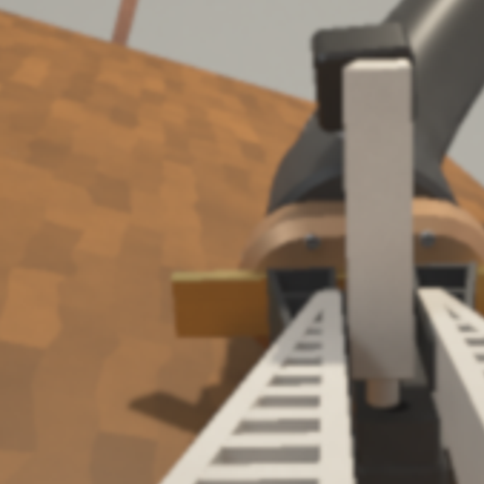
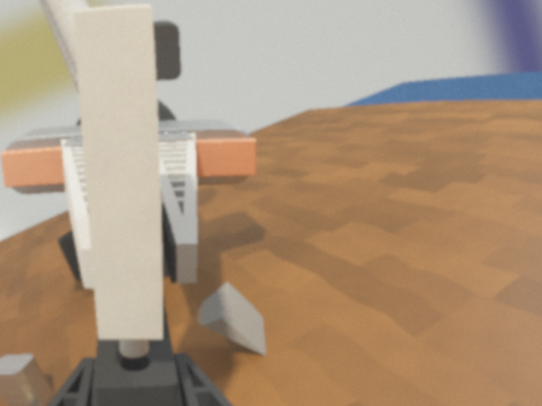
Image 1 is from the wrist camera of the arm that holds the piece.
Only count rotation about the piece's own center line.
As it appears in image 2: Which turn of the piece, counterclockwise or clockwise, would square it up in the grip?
Counterclockwise
